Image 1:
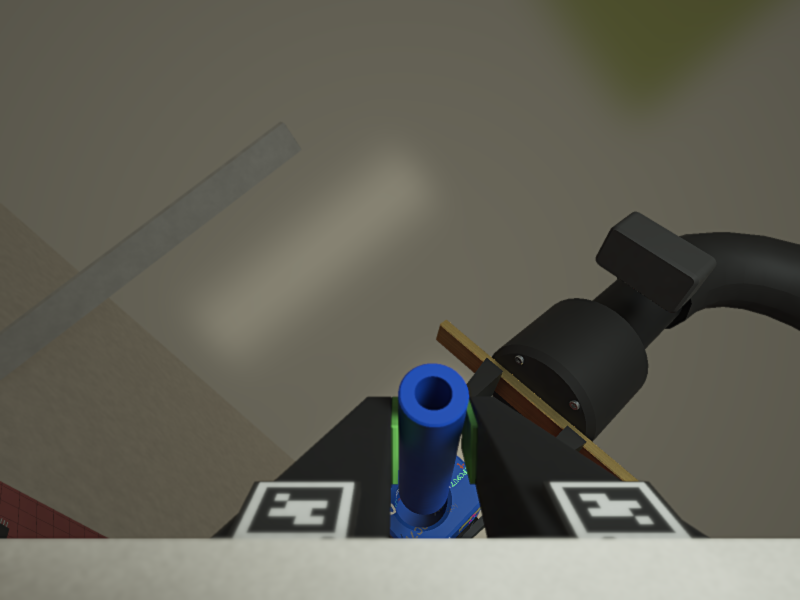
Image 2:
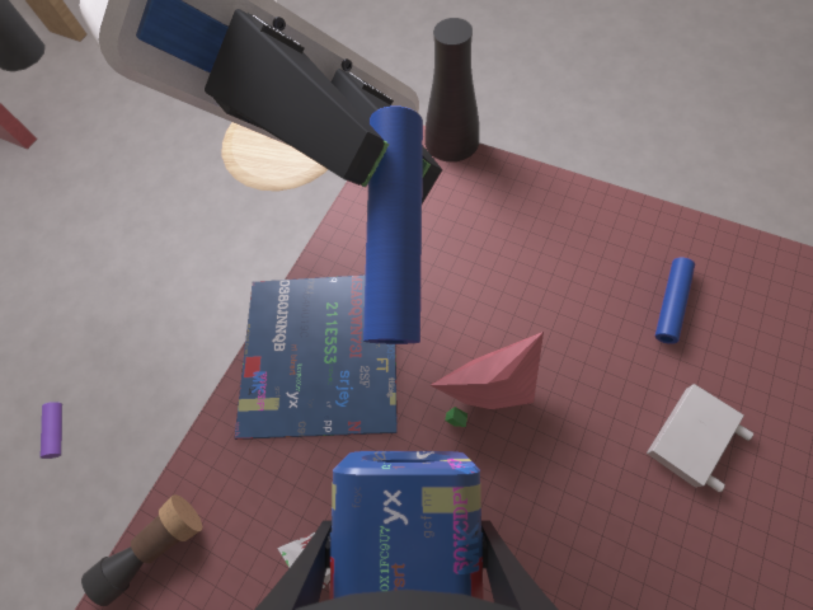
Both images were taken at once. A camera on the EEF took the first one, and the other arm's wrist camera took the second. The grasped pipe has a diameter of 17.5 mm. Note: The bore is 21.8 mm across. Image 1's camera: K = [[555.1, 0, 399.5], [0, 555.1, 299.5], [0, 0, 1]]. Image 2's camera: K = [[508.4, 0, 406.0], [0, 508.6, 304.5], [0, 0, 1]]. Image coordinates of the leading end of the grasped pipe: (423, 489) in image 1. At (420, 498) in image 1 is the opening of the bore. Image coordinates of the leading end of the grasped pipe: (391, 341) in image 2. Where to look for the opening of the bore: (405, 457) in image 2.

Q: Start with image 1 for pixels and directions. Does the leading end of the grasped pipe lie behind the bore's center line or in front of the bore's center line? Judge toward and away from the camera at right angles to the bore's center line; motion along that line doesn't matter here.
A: In front
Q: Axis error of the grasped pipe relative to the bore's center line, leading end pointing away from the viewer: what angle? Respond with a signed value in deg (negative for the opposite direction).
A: -1
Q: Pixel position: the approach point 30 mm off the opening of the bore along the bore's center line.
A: (423, 474)
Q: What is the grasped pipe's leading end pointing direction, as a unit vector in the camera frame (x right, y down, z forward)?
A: [0.00, 0.60, 0.80]
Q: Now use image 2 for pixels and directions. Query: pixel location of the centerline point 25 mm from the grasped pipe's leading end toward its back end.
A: (393, 262)
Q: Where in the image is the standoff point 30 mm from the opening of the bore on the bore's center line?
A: (405, 352)
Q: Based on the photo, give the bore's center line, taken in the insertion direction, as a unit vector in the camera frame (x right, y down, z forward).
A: [0.00, 0.98, -0.18]
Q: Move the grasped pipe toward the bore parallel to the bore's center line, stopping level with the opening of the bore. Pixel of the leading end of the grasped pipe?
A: (391, 455)
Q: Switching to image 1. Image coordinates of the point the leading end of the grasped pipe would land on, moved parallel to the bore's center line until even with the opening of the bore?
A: (420, 514)
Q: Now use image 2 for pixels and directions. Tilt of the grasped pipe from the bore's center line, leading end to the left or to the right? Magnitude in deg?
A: Left, 1°
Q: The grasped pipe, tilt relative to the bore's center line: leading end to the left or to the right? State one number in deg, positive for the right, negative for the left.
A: -1
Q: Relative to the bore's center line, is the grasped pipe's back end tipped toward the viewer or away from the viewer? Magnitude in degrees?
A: Toward, 1°
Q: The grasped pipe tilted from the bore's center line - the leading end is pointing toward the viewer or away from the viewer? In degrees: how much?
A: Away, 1°
